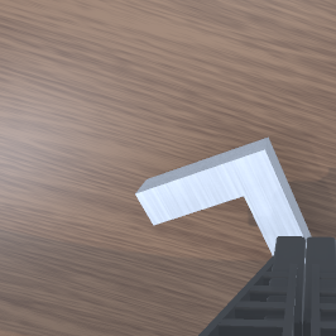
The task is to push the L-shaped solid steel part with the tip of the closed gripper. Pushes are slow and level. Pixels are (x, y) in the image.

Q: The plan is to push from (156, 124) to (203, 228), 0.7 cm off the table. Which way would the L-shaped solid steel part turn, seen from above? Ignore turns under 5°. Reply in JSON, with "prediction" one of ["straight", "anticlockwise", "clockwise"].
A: {"prediction": "anticlockwise"}
